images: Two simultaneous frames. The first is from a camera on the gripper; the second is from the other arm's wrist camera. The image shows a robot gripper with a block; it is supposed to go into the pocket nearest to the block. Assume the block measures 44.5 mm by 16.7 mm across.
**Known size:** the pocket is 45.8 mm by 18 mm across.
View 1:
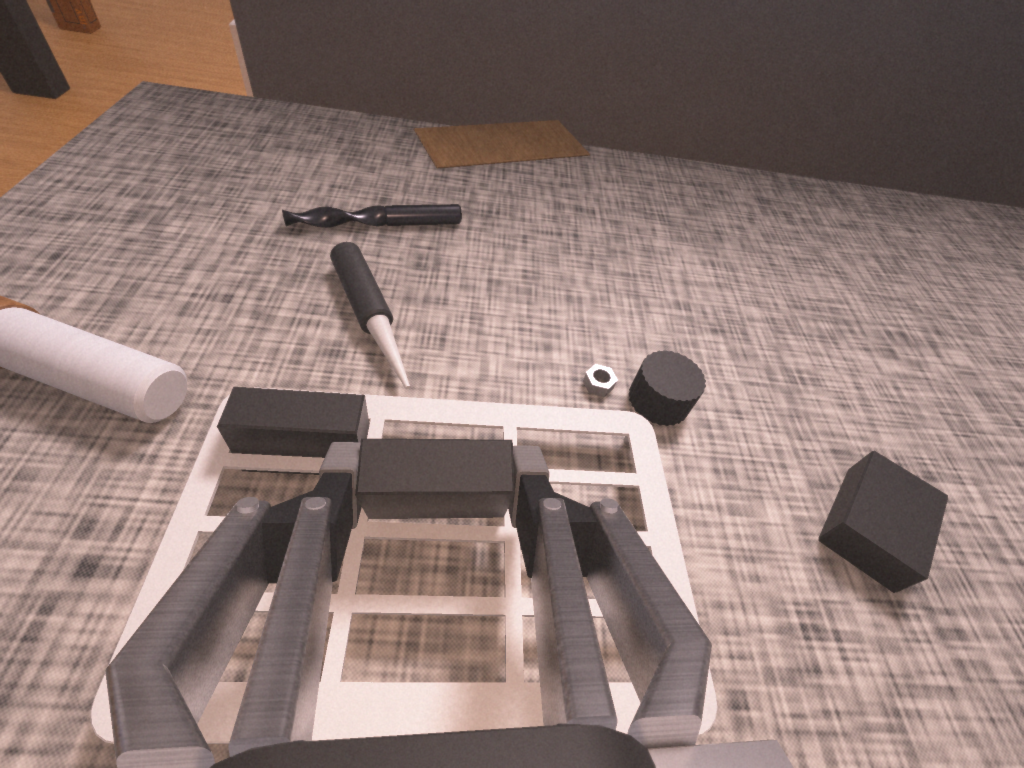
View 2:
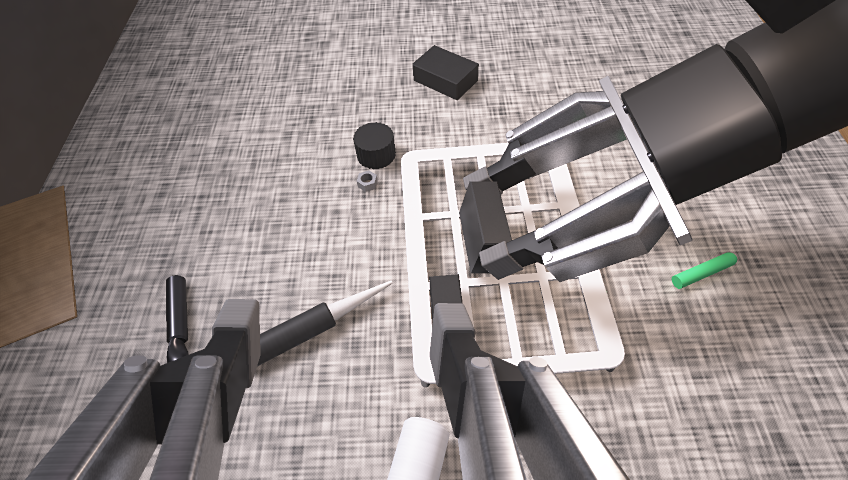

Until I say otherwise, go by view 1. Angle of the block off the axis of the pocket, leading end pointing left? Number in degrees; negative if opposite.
-1
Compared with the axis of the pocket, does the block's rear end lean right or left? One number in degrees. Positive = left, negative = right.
1
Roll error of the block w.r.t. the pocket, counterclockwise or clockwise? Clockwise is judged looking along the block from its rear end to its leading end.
Counterclockwise
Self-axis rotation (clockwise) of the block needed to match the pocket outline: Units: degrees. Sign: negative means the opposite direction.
3
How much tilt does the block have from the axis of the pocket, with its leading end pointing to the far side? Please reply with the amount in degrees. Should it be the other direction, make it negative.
11
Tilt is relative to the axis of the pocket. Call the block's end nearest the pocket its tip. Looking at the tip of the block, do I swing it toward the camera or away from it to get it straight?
Toward
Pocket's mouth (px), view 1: (438, 499)
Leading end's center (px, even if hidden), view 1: (438, 494)
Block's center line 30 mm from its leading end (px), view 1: (437, 466)
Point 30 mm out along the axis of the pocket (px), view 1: (440, 454)
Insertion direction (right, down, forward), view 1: [-0.13, 0.62, 0.77]
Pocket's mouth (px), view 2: (477, 245)
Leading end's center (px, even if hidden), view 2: (477, 242)
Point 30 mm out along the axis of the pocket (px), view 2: (479, 215)
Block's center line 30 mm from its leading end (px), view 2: (490, 212)
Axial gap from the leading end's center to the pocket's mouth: 0.35 cm
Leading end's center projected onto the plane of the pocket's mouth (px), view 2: (477, 245)
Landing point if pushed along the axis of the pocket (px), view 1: (437, 498)
